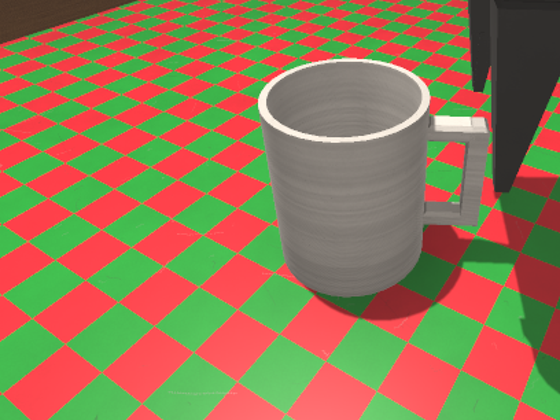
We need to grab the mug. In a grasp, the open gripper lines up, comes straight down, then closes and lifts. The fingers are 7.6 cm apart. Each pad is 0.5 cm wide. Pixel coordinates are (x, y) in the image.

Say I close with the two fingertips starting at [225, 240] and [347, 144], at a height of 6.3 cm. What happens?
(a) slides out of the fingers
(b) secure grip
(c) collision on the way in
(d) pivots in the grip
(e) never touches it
b
